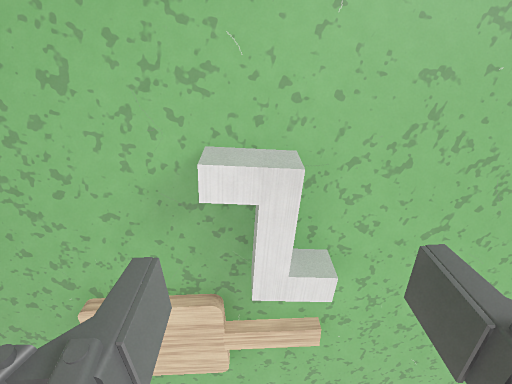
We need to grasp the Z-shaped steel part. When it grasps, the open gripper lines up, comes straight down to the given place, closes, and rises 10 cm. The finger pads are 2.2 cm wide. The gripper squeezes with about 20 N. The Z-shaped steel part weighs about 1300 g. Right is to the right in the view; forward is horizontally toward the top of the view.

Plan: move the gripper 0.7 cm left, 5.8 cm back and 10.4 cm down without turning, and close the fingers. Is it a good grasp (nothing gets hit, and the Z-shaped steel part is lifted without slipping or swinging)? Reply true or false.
true

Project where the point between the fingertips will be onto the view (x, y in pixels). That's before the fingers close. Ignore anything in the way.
[256, 232]

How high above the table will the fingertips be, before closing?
1.8 cm

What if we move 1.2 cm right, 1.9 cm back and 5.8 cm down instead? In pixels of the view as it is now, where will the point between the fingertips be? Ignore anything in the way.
[293, 223]

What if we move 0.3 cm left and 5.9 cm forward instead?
[289, 83]

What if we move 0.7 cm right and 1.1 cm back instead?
[307, 301]

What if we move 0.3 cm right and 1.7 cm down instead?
[290, 243]

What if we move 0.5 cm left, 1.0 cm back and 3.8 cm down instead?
[266, 231]

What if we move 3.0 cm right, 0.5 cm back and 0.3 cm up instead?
[380, 295]
